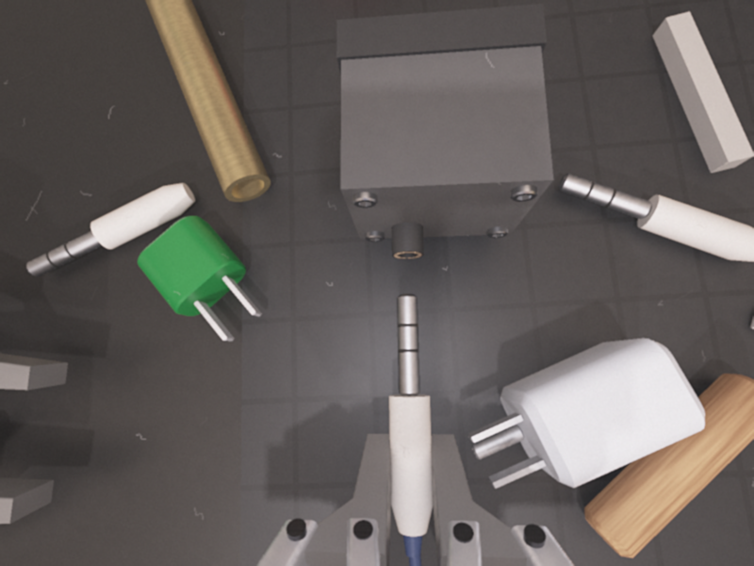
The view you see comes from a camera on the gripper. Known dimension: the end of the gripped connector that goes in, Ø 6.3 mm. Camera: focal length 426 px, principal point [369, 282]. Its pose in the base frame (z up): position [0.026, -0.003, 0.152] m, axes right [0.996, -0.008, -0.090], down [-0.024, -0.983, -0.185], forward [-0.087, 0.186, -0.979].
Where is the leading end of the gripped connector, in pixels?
[406, 294]
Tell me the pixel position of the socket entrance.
[407, 255]
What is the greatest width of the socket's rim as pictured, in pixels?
21 px
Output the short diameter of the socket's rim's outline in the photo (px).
5 px
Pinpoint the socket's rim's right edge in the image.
[418, 254]
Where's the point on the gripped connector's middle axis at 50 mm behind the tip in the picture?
[411, 468]
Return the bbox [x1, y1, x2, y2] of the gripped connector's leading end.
[399, 293, 414, 296]
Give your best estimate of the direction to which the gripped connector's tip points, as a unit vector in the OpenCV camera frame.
[-0.01, -0.98, 0.19]
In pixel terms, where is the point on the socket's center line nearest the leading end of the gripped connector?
[408, 295]
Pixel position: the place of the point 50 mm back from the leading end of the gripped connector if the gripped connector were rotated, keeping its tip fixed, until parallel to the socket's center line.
[411, 468]
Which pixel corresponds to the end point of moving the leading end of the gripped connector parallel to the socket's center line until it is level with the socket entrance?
[405, 255]
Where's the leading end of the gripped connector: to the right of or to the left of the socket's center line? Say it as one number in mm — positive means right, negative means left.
-0.6
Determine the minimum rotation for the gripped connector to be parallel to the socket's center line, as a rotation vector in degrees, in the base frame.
[0, 0, 0]
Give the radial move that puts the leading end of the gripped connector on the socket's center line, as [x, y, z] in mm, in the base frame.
[0.6, 0.0, -0.2]
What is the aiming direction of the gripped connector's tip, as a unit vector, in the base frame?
[0.00, 1.00, 0.00]
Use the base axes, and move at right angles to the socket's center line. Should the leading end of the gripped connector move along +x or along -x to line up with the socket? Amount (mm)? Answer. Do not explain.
+x, 0.6 mm
